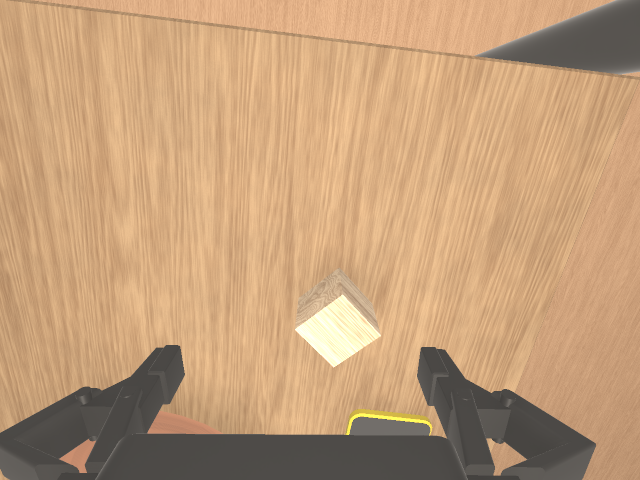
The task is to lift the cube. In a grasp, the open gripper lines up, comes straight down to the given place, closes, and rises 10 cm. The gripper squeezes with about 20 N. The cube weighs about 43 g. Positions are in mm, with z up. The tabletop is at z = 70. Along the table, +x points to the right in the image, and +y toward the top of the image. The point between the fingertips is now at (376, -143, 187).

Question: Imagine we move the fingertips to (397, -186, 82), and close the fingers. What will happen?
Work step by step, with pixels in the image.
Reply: Open fingertips: (271, 311) and (402, 312)
Their height above the table: 12 mm
Way in: clear.
The fingers overlap it by 30 mm from their tips.
Width at the pads: 57 mm
Once gripped, the pads press on it head-on.
Weight: about 43 g
Center of mass: (336, 315), 3 mm horizontally from the middle of where it's gripped
The pads can hold that.
Answer: It's held firmly, and lifts cleanly.
